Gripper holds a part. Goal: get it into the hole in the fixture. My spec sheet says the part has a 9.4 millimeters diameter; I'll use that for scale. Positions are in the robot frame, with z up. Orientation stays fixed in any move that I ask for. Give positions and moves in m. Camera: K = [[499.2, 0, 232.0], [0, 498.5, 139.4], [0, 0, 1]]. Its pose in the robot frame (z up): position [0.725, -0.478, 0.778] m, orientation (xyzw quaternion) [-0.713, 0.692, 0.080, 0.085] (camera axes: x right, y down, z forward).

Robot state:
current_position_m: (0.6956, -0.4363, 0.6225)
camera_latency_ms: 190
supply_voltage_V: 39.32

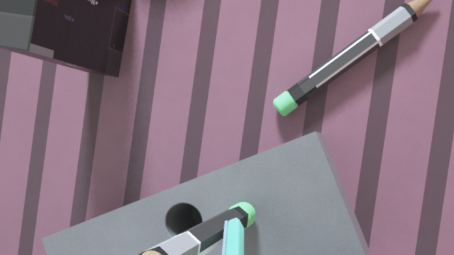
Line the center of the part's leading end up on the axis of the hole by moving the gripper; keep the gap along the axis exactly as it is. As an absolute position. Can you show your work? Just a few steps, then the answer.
Now at (0.6956, -0.4363, 0.6225)
Move by (-0.0052, 0.0249, 0.0000)
x: 0.6956 - 0.0052 = 0.6904
y: -0.4363 + 0.0249 = -0.4114
z: 0.6225 + 0.0000 = 0.6225
Answer: (0.6904, -0.4114, 0.6225)
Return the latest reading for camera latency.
190 ms
